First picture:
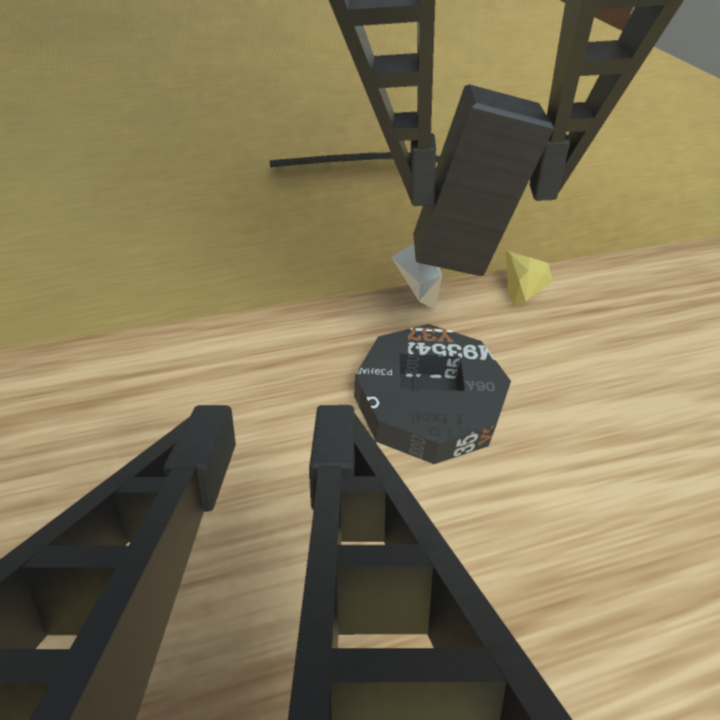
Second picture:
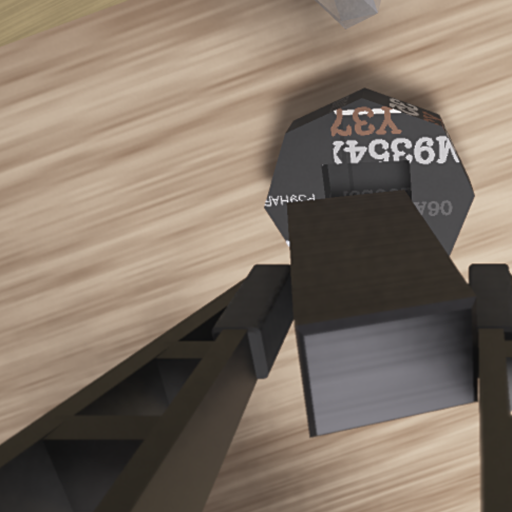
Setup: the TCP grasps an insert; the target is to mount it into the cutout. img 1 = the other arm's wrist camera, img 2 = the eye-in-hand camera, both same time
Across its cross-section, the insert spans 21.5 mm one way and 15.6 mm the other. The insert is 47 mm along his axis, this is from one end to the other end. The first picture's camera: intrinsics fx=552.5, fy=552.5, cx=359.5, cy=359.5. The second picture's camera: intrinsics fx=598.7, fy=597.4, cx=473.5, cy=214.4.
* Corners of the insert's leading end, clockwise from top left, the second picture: (292, 205), (398, 193), (402, 258), (301, 272)
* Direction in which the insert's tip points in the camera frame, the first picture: [-0.23, 0.70, 0.68]
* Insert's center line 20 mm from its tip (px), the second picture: (364, 277)
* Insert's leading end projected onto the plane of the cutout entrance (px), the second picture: (363, 160)
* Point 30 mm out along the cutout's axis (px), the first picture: (444, 309)
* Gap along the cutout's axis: 43.9 mm
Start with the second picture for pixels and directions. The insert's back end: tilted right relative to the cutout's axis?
Yes
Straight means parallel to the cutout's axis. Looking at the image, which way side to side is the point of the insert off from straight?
Left
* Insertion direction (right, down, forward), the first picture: [-0.04, 0.68, 0.73]
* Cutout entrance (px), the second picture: (368, 192)
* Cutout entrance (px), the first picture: (431, 371)
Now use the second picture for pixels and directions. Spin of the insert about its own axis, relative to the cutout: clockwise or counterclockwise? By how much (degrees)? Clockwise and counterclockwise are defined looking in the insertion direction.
0.6° clockwise
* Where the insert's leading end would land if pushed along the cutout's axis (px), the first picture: (428, 353)
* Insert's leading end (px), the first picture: (446, 256)
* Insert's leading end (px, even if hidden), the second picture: (350, 233)
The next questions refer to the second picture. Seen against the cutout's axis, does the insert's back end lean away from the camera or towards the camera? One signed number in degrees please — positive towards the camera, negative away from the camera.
5.8
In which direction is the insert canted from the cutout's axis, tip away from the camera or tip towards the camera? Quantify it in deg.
5.8° away
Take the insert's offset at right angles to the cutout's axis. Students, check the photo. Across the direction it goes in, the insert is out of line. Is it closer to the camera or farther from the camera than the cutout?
Closer
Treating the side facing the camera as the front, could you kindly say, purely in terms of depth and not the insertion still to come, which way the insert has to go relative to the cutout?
Toward the back
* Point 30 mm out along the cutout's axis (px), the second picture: (361, 242)
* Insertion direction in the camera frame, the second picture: [-0.11, -0.40, 0.91]
